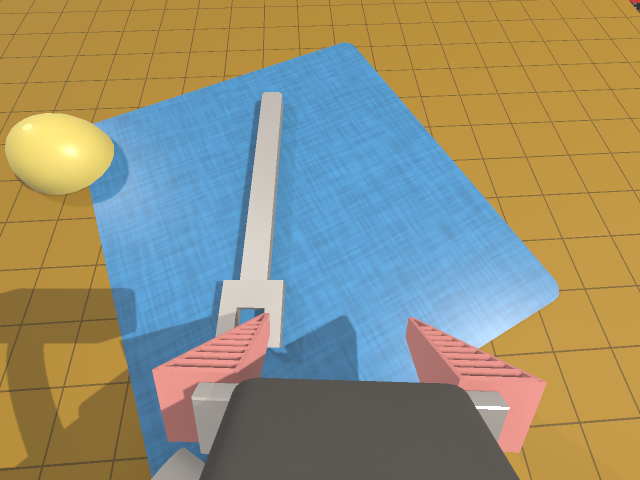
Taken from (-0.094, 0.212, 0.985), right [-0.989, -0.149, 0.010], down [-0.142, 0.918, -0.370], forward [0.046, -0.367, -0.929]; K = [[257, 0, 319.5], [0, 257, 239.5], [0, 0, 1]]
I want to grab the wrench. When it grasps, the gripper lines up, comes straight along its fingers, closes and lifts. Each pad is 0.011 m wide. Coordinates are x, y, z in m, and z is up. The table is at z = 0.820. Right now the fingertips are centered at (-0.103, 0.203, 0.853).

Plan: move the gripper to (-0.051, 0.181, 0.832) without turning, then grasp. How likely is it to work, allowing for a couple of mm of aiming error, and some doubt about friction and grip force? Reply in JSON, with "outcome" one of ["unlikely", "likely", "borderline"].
{"outcome": "borderline"}

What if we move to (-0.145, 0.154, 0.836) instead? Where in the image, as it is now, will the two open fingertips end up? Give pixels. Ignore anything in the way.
(359, 252) and (469, 255)

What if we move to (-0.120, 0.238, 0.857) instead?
(289, 413) and (448, 418)

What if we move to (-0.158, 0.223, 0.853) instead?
(377, 386) and (526, 391)

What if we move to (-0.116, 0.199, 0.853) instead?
(297, 318) and (433, 323)
